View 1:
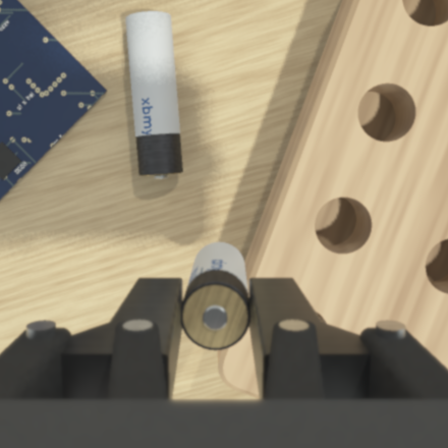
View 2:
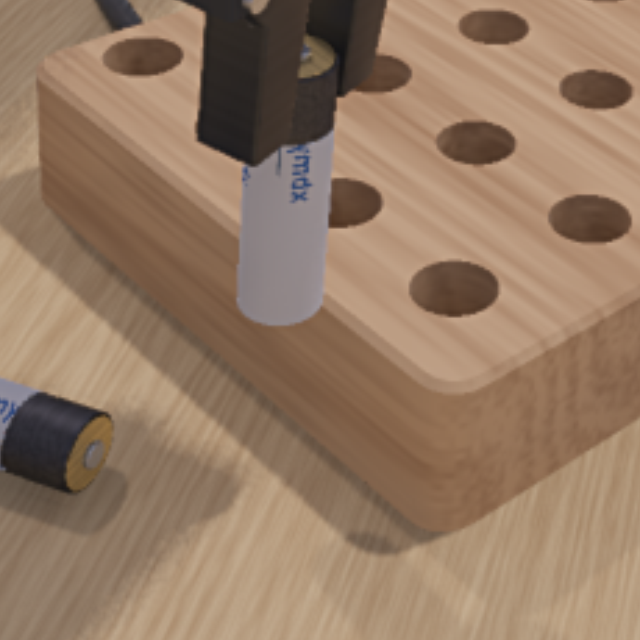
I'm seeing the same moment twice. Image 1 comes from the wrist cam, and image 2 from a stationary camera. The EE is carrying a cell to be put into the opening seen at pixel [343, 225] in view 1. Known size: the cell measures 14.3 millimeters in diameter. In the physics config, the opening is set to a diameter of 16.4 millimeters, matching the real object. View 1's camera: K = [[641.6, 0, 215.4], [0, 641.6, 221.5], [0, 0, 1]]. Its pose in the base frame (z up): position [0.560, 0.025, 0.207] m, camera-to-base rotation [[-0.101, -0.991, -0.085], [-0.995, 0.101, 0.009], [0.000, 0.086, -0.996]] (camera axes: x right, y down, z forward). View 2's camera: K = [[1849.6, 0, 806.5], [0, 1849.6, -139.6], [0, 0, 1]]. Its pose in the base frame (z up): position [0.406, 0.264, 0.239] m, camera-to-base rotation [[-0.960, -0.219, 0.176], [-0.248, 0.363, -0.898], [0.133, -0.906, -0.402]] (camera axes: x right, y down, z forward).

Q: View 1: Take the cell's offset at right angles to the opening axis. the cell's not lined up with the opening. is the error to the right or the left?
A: to the left
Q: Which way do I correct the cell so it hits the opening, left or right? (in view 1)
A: right
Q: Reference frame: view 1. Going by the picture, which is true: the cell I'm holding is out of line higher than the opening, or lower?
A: lower
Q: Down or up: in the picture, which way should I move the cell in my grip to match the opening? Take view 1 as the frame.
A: up
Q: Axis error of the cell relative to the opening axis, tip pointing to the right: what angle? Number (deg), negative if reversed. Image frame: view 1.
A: 1.2
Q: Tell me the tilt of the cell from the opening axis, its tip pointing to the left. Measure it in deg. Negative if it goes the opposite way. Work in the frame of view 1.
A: -1.2
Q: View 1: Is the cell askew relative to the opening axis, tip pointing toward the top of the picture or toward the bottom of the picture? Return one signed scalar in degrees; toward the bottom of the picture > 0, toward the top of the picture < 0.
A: -2.5
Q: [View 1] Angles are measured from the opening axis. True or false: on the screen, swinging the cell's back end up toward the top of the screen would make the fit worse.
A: False
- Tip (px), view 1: (219, 267)
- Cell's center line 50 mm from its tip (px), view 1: (215, 316)
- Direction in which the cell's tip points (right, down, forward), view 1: [0.02, -0.13, 0.99]
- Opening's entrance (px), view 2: (339, 202)
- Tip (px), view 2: (280, 299)
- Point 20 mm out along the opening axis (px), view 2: (343, 114)
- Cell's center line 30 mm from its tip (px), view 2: (288, 157)
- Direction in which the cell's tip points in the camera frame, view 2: [-0.17, 0.89, 0.43]
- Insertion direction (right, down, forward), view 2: [-0.13, 0.91, 0.40]
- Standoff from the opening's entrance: 5.3 mm
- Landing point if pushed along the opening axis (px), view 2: (279, 324)
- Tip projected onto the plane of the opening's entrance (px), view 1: (219, 264)
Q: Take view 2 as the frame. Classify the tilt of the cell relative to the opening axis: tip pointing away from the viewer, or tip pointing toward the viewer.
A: Away
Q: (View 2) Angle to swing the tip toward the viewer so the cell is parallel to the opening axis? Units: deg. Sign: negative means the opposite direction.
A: 2.4
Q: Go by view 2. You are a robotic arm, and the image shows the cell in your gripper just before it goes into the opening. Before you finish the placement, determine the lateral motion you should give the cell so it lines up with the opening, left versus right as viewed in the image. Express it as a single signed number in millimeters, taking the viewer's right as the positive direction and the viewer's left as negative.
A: +9.9 mm
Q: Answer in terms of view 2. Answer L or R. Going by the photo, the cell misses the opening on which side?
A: L
